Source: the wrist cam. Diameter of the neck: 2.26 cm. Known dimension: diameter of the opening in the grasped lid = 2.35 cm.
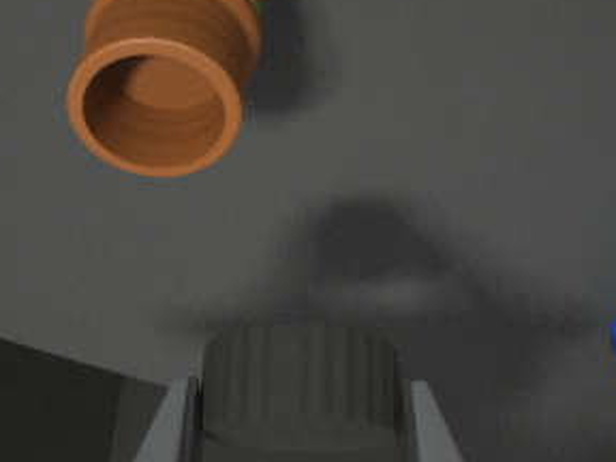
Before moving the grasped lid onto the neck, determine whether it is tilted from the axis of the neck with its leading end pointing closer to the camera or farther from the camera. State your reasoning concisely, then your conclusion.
If it were straight, the grasped lid would be seen about 57° from end-on
It's seen about 74° from end-on
Its rear end leans 74 - 57 = 17° farther from the camera, so its leading end points closer to the camera
Answer: Closer
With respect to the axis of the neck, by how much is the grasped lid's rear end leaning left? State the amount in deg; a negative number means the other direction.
-1
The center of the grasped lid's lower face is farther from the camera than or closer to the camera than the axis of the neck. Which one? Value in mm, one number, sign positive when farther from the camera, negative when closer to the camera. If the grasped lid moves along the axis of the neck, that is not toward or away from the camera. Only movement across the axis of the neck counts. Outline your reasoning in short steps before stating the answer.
Leading end at (300, 355), neck at (153, 114)
Gap along the axis ≈ 12.8 mm
Pushed straight on, it lands at (301, 288)
Its miss has a component of 159.5 px farther from the camera
Scale that way ≈ 4.88 px/mm
Offset = 159.5 / 4.88 = 32.7 mm
Answer: 32.7
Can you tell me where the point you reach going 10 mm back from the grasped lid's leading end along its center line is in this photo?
(299, 420)
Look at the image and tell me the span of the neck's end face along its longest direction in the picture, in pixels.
169 px
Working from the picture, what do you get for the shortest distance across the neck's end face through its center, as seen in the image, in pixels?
131 px
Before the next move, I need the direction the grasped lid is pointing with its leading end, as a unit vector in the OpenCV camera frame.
[0.03, -0.93, 0.36]
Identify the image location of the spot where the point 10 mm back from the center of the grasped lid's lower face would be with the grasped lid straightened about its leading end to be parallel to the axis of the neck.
(300, 414)
